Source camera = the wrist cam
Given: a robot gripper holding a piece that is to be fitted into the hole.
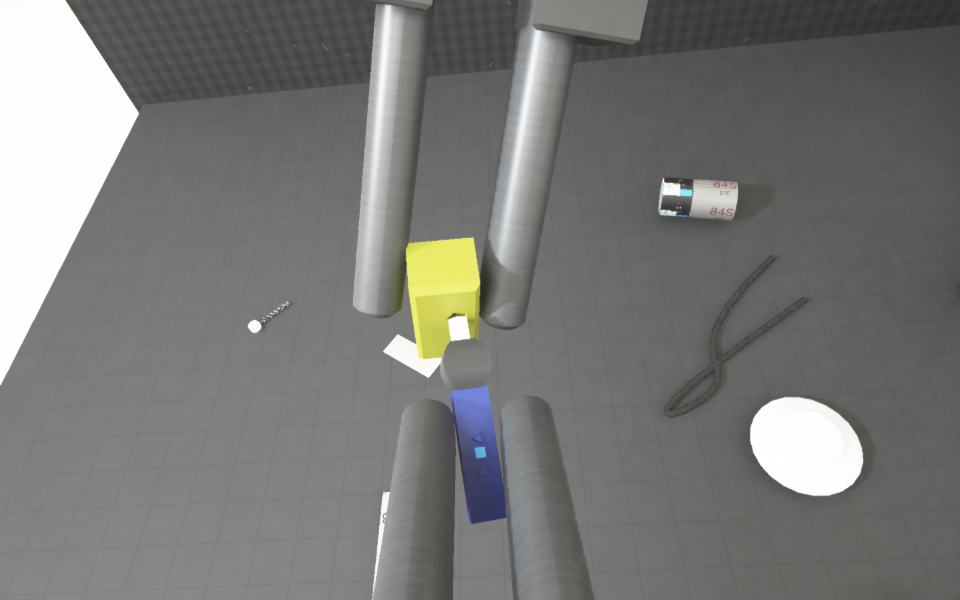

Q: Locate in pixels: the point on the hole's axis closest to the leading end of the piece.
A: [457, 321]
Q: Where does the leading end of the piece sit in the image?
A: [457, 318]
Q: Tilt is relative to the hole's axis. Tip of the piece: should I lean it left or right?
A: Right.
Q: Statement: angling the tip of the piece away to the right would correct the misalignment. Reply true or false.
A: true
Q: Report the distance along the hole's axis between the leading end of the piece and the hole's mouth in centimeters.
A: 0.09 cm
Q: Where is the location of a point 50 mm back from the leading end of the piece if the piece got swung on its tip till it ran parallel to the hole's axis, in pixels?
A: [481, 511]
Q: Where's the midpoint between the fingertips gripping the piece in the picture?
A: [477, 429]
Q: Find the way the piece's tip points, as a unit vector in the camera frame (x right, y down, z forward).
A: [-0.16, -0.95, 0.26]
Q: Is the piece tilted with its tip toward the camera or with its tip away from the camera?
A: It's tilted 18.0° with its tip toward the camera.
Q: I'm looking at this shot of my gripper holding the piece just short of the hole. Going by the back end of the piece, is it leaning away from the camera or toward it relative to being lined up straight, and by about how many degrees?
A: Away from the camera, 18.0°
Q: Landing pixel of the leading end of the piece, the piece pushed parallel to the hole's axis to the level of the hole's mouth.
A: [457, 315]
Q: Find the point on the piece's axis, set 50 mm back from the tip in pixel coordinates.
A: [488, 516]
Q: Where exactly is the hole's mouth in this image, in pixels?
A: [457, 318]
